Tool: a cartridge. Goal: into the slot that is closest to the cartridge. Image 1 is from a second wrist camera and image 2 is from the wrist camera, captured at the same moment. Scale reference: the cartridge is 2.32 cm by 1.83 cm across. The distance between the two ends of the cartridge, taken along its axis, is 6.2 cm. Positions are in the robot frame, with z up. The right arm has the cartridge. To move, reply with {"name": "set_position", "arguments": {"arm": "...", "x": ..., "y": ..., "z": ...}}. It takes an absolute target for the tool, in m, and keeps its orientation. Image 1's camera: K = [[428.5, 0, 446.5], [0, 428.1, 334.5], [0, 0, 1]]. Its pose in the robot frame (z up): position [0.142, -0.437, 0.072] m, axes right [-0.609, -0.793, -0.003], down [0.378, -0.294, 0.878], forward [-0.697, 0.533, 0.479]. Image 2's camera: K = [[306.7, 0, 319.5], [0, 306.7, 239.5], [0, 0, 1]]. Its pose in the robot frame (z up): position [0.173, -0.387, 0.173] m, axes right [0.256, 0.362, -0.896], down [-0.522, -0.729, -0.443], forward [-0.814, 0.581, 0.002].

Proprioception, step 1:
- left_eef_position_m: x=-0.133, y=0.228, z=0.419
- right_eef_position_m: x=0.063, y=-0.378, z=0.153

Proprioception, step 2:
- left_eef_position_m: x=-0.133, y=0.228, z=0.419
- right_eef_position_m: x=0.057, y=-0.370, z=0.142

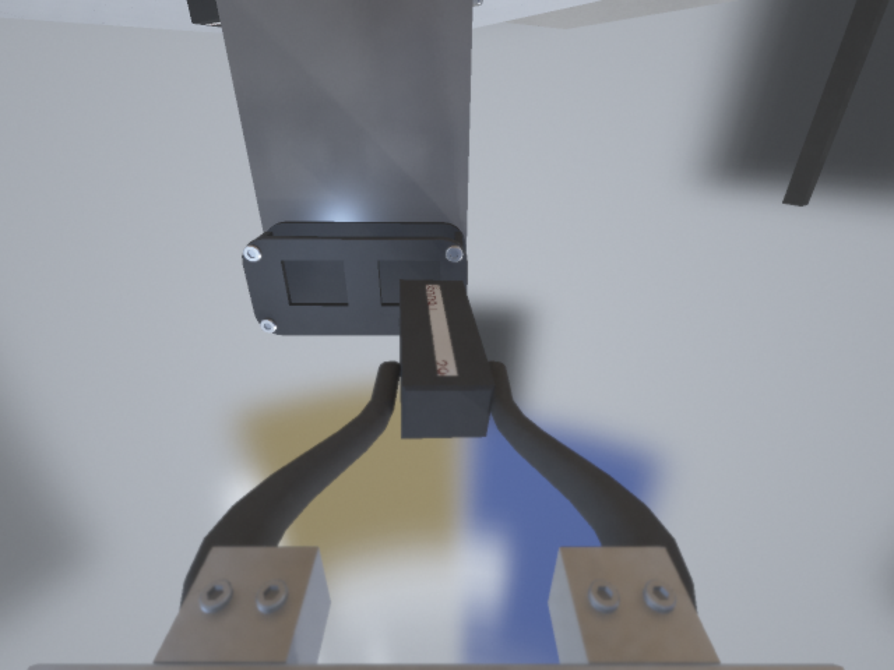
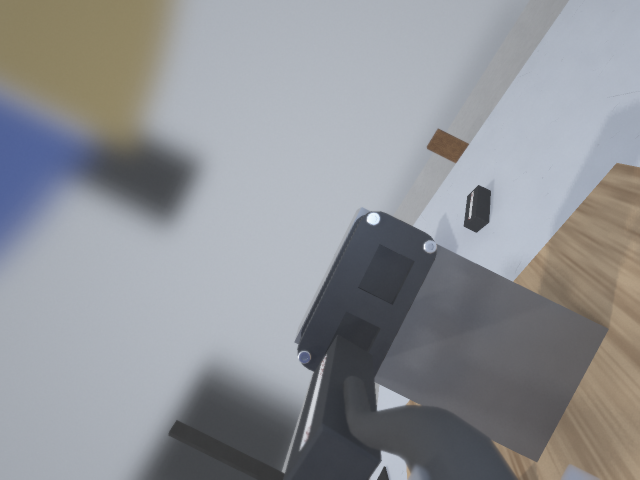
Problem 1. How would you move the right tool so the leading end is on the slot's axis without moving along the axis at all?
{"name": "set_position", "arguments": {"arm": "right", "x": 0.062, "y": -0.363, "z": 0.140}}

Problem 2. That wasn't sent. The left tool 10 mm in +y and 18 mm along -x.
{"name": "set_position", "arguments": {"arm": "left", "x": -0.151, "y": 0.238, "z": 0.419}}
